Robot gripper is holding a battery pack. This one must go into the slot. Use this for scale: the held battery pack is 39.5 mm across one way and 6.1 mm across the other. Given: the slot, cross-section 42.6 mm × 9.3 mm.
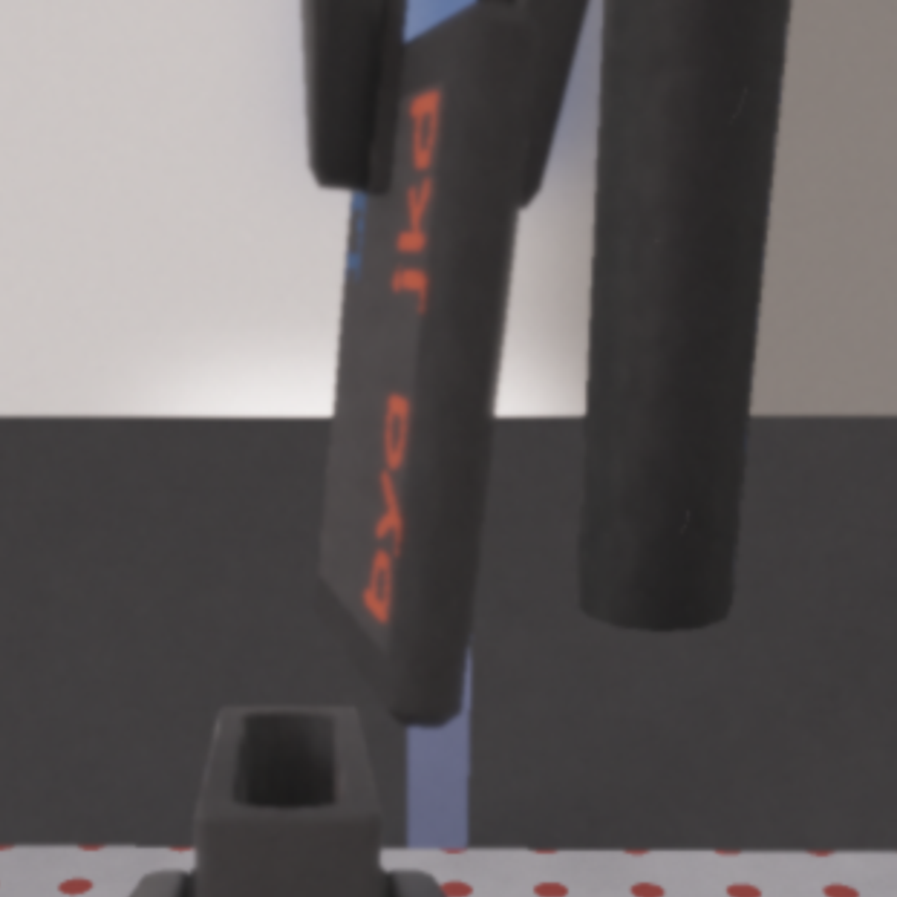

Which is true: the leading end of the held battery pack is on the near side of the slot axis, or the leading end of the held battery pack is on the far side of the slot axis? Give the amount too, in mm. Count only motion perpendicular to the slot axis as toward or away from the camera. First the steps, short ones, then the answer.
Leading end at (378, 668), slot at (288, 752)
Gap along the axis ≈ 8.8 mm
Pushed straight in, it lands at (376, 766)
Its miss has a component of 13.6 px to the near side
Scale that way ≈ 2.31 px/mm
Offset = 13.6 / 2.31 = 5.9 mm
Answer: near side, 5.9 mm
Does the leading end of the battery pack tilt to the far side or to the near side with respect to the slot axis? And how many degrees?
far side, 5°
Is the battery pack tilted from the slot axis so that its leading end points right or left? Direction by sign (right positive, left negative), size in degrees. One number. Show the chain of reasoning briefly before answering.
Leading end at (378, 668)
50 mm back along its center line: (438, 56)
If it were straight, that would be at (384, 62)
The difference has a component of 51.3 px right
At about 12.42 px/mm, that's 51.3 / 12.42 = 4.1 mm
Its rear end leans asin(4.1 / 50) = 5° that way, so its leading end points left
Answer: -5
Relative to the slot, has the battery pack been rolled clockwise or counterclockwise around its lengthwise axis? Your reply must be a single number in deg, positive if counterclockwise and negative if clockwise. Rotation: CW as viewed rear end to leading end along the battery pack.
+8
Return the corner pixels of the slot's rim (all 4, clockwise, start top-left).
(244, 710), (332, 710), (346, 806), (230, 807)
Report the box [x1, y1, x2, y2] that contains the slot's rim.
[230, 710, 346, 807]
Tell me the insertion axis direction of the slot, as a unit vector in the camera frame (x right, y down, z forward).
[-0.01, 0.98, 0.20]
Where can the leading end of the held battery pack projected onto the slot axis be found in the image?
(288, 657)
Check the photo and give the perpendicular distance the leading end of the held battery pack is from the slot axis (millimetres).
9.9 mm
